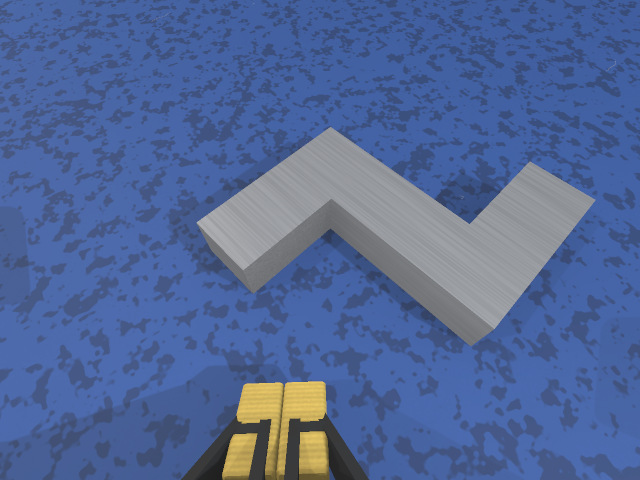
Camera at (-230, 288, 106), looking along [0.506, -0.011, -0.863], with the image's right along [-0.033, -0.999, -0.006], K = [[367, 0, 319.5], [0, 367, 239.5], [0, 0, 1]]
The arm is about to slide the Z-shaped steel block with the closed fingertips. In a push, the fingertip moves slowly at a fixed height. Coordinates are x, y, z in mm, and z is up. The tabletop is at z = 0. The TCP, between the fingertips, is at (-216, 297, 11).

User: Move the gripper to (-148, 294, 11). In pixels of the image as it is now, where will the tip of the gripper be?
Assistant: (294, 174)

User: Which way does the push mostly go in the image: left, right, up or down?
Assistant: up

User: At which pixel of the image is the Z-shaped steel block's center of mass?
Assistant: (394, 226)

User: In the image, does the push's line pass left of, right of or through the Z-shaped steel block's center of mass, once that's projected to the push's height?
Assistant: Left of it

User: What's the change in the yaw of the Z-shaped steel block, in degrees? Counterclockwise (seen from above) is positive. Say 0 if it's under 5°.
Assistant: -29

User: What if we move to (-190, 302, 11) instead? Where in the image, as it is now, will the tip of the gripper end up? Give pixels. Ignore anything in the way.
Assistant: (267, 292)
